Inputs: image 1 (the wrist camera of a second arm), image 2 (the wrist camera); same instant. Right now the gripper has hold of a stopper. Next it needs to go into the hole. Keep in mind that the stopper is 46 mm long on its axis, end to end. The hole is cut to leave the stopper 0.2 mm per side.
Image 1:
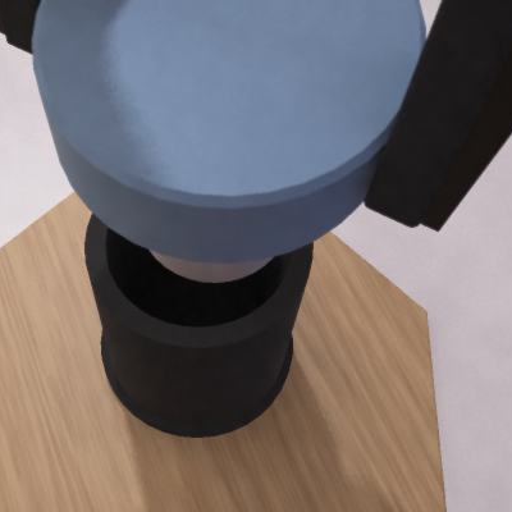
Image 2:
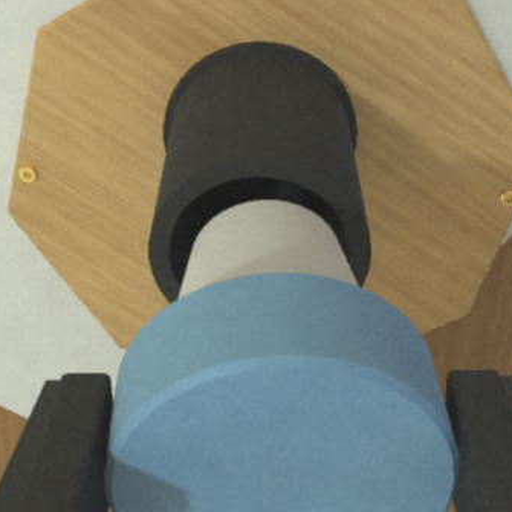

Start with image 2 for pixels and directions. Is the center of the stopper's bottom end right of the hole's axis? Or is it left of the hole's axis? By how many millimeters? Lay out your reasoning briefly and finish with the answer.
Leading end at (265, 260), hole at (259, 254)
Gap along the axis ≈ 6.3 mm
Pushed straight in, it lands at (265, 240)
Its miss has a component of 6.1 px right
Scale that way ≈ 5.35 px/mm
Offset = 6.1 / 5.35 = 1.1 mm
=> Right, 1.1 mm
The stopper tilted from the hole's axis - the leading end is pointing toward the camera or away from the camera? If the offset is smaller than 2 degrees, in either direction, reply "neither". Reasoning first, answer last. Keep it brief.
If it were straight, the stopper would be seen about 37° from end-on
It's seen about 40° from end-on
Its rear end leans 40 - 37 = 3° away from the camera, so its leading end points toward the camera
=> Toward
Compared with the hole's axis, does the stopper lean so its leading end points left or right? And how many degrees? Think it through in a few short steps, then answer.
Leading end at (265, 260)
30 mm back along its center line: (275, 394)
If it were straight, that would be at (266, 384)
The difference has a component of 9.0 px right
At about 6.74 px/mm, that's 9.0 / 6.74 = 1.3 mm
Its rear end leans asin(1.3 / 30) = 2° that way, so its leading end points left
=> Left, 2 degrees
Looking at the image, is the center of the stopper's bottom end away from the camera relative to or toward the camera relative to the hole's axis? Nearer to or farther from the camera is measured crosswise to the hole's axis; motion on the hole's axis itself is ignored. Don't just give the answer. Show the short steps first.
Image 2: leading end at (265, 260), hole at (259, 254)
Image 1: leading end at (213, 213), hole at (197, 242)
Let g be the gap along the axis, d the offset away from image 2's camera, and s the offset to the right in image 2
s ≈ 1.1 mm
In image 2 it looks 1.0 mm out along the axis: 0.59 g + 0.8 d = 1.0
In image 1 it looks 5.2 mm out along the axis: 0.51 g - 0.74 d - 0.44 s = 5.2
Solving: g = 6.3 mm, d = -3.4 mm
=> Toward
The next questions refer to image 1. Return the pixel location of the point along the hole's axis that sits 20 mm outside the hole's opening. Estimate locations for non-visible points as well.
(198, 178)
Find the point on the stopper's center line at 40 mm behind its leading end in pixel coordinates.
(224, 61)
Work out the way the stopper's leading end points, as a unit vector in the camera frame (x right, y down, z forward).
[0.06, 0.32, 0.95]
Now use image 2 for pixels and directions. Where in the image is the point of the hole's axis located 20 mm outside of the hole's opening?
(259, 327)
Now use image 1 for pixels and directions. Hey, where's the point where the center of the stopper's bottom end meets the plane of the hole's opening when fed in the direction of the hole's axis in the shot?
(212, 231)
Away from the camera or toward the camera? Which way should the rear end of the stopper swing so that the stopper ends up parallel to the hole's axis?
Away
